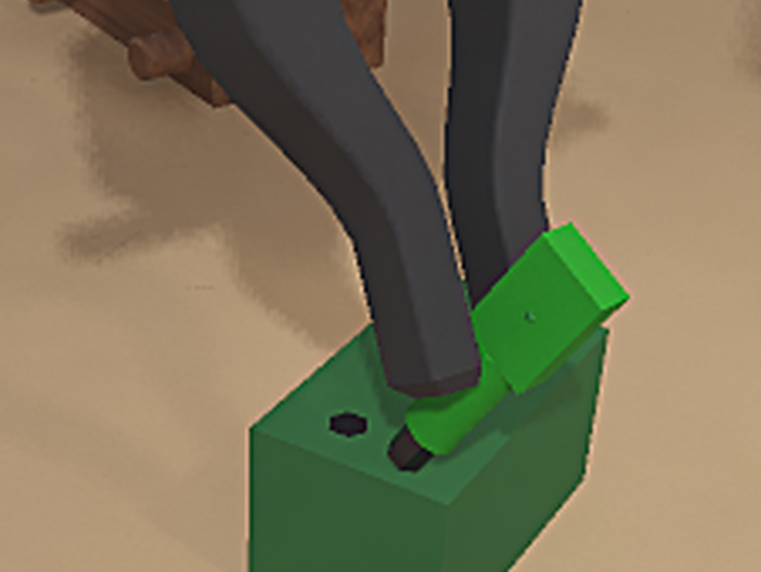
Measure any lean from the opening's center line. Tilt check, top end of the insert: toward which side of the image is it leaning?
Right

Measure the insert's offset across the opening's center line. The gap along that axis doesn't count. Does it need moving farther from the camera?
Yes.

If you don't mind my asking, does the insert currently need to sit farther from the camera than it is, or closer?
farther

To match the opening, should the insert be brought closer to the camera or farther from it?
Farther

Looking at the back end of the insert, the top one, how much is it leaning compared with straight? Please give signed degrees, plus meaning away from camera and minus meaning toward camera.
-14°

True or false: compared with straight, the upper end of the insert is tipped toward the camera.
True

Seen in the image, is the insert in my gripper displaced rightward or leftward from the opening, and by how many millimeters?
Rightward, 6.9 mm

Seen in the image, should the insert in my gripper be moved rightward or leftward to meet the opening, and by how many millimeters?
Leftward, 6.9 mm
